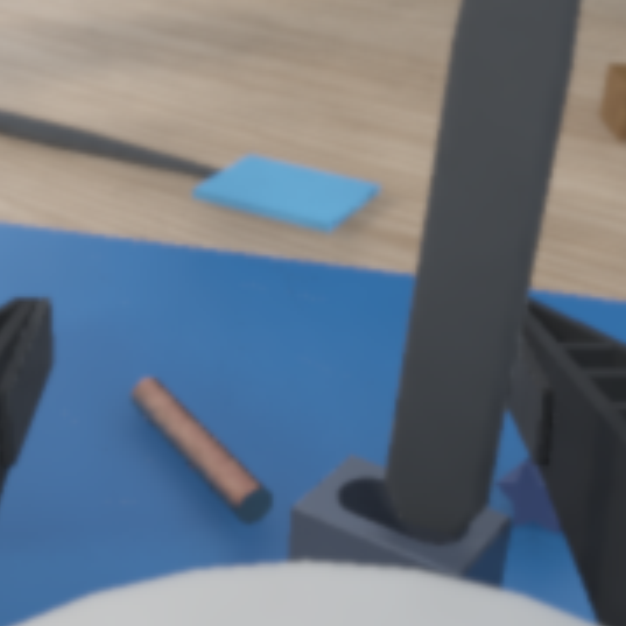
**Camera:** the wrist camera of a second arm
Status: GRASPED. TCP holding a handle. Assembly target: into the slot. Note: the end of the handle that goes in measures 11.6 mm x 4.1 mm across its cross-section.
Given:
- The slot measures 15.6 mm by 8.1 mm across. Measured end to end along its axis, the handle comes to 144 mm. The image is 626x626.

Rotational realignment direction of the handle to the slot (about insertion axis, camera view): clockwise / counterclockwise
clockwise

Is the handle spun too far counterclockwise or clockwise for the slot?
Counterclockwise

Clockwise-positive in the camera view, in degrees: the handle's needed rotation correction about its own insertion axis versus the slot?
12°

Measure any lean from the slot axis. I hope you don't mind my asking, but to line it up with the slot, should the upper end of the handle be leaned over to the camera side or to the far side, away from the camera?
Camera side

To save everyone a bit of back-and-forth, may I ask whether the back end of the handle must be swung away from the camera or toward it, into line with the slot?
Toward

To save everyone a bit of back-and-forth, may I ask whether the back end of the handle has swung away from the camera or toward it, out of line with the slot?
Away

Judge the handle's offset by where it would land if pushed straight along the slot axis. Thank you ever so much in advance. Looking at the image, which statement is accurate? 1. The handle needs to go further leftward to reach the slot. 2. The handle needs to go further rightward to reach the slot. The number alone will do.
1

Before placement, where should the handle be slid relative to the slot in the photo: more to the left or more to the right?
It should be slid more to the left.

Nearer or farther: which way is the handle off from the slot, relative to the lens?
Nearer

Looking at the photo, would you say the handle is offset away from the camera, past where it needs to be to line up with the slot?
No

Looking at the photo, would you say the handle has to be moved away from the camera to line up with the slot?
Yes

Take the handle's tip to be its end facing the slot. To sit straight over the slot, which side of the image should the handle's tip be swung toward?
Right

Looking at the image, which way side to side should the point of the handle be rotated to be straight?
Right
